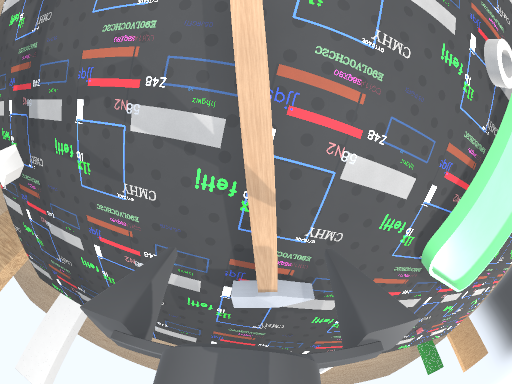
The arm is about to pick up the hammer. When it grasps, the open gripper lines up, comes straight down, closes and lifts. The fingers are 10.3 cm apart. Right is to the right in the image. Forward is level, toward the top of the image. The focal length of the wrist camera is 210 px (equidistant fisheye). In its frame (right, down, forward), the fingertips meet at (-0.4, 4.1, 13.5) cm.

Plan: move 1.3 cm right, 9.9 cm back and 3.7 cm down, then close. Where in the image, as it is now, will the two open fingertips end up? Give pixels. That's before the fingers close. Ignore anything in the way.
(219, 294) and (311, 294)

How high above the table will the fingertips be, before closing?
0.5 cm

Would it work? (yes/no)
no
